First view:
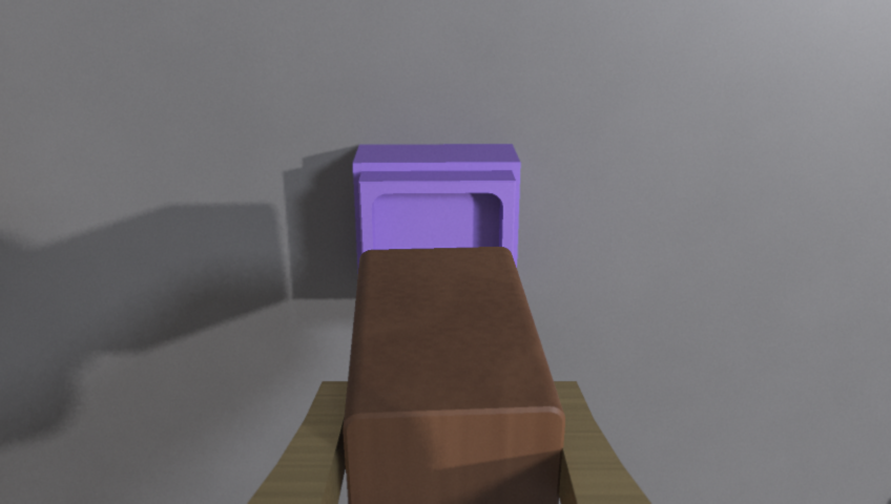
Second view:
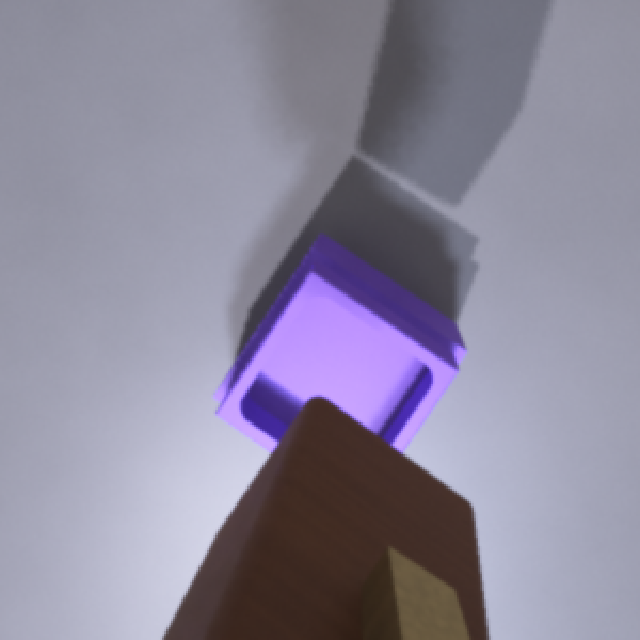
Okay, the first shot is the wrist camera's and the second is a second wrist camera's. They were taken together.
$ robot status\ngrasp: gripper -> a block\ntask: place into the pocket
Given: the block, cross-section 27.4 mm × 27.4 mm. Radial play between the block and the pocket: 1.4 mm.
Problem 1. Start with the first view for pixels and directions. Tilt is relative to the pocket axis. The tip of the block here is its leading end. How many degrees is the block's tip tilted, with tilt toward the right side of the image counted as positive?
-2°
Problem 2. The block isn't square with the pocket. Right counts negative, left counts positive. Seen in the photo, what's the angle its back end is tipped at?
-2°
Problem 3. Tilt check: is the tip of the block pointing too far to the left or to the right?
left
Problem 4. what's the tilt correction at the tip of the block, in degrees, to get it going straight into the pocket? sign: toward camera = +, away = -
-4°
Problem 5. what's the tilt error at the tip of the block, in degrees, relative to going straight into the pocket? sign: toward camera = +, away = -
+4°
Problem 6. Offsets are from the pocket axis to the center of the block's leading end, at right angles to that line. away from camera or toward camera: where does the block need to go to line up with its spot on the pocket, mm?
away from camera, 3.9 mm
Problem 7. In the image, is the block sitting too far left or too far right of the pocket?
Left
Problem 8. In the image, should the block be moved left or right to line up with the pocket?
Right
